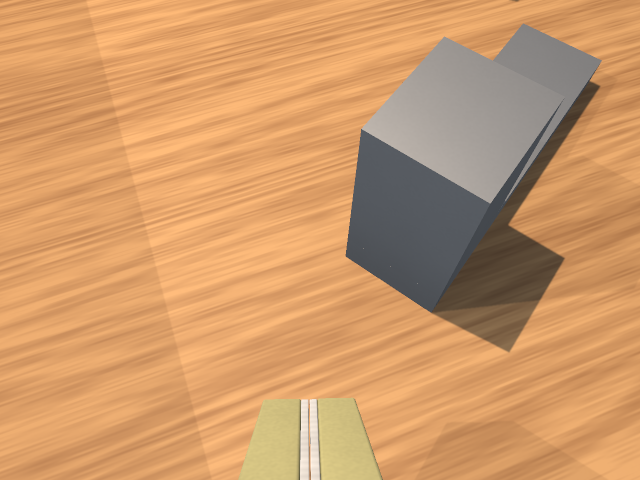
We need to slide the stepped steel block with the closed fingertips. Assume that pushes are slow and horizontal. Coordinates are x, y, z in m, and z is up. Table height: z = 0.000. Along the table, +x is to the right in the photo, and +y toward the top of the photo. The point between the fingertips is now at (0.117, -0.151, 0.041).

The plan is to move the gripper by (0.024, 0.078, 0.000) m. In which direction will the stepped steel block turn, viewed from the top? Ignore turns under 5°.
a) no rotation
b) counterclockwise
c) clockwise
c

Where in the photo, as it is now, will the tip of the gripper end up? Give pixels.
(403, 137)

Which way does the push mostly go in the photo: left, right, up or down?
up

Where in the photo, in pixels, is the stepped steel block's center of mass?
(461, 164)

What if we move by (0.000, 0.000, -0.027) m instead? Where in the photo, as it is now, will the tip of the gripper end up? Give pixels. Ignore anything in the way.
(310, 467)

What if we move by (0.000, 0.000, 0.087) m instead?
(307, 258)
